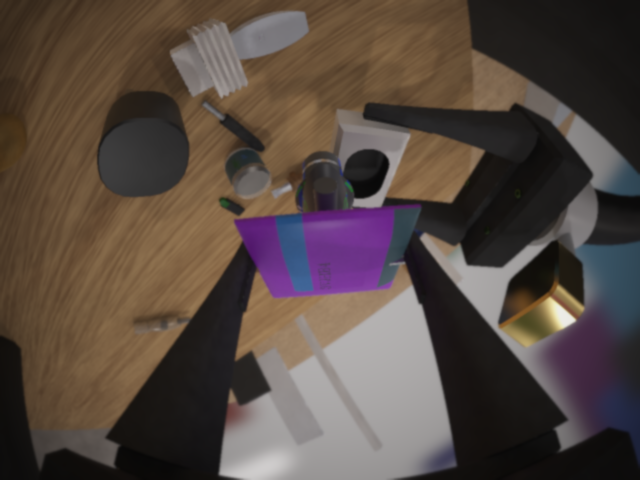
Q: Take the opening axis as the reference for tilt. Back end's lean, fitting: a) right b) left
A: a
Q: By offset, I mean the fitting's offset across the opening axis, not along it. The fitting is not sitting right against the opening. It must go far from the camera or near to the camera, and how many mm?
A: Far from the camera, by 5.7 mm.
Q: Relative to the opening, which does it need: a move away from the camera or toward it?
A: away
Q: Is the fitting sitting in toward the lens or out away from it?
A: in
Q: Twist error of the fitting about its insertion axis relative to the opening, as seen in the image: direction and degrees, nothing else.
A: counterclockwise 9.9°
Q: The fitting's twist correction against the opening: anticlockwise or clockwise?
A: The twist correction is clockwise.
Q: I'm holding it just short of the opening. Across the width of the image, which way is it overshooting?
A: To the left.
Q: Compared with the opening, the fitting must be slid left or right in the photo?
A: Right
